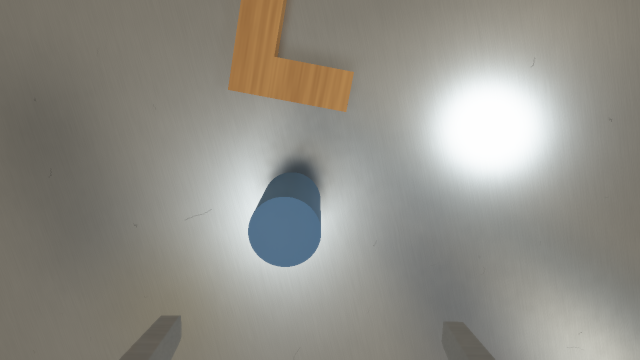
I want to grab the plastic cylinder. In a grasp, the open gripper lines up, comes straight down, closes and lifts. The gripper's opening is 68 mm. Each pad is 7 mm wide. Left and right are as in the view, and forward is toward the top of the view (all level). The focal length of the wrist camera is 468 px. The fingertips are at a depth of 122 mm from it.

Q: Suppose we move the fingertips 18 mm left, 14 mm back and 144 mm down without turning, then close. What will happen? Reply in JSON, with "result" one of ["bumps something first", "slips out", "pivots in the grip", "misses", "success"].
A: {"result": "success"}

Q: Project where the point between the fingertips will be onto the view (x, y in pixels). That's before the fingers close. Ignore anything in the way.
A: (284, 223)

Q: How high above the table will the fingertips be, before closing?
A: 48 mm

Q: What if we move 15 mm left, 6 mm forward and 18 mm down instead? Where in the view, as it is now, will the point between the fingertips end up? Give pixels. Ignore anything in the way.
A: (262, 280)

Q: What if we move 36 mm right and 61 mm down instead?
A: (407, 249)

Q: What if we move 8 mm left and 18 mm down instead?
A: (286, 297)

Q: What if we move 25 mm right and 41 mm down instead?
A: (384, 268)

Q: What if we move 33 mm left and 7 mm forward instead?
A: (185, 303)
